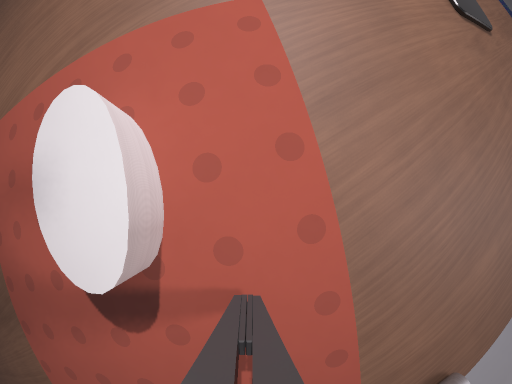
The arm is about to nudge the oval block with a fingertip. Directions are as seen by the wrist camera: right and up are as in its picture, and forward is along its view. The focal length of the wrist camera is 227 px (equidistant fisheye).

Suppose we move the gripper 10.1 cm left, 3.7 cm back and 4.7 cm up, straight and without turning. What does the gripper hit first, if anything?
The oval block

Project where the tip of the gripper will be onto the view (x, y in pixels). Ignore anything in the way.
(9, 194)

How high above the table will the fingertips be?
4.3 cm

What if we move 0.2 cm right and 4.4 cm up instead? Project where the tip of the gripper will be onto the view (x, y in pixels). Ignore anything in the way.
(251, 202)
